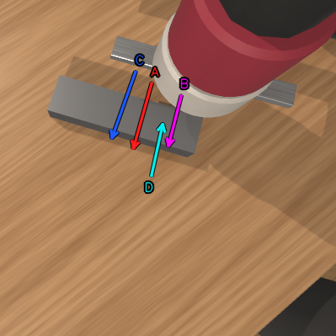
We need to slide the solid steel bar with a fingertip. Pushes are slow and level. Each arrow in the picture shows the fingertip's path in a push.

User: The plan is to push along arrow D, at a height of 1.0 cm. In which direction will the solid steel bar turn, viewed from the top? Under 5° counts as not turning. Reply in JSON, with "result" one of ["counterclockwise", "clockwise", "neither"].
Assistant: {"result": "counterclockwise"}
